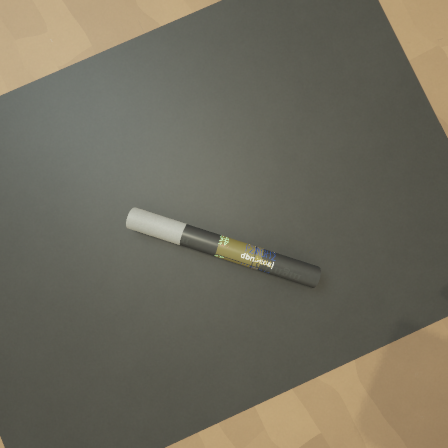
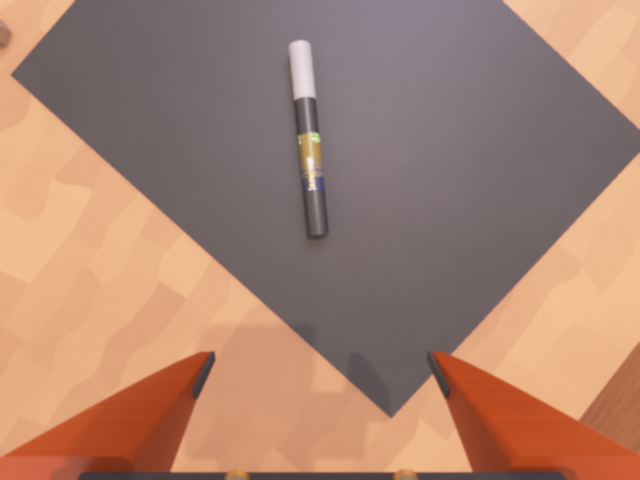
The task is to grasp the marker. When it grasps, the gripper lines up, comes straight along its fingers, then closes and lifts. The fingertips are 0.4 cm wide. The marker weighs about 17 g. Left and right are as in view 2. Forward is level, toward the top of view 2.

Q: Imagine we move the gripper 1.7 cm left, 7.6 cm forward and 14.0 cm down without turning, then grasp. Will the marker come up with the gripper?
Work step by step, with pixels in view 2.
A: Open fingertips: [247, 191] and [351, 190]
Their height above the table: 0.5 cm
Way in: clear.
The fingers overlap it by 1.2 cm from their tips.
Width at the pads: 1.5 cm
Once gripped, the pads press on it head-on.
Weight: about 17 g
Center of mass: [309, 140]
The pads can hold that.
Answer: Yes.

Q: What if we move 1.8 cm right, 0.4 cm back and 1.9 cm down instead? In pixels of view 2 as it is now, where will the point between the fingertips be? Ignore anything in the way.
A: [364, 348]

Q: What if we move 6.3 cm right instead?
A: [490, 355]

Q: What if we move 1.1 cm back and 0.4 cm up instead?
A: [321, 389]

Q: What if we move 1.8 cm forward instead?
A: [321, 308]

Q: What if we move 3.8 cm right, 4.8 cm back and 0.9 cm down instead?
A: [416, 465]

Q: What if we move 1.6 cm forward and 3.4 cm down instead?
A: [321, 296]

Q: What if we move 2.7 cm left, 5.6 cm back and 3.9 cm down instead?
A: [264, 440]

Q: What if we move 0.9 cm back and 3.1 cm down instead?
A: [321, 350]
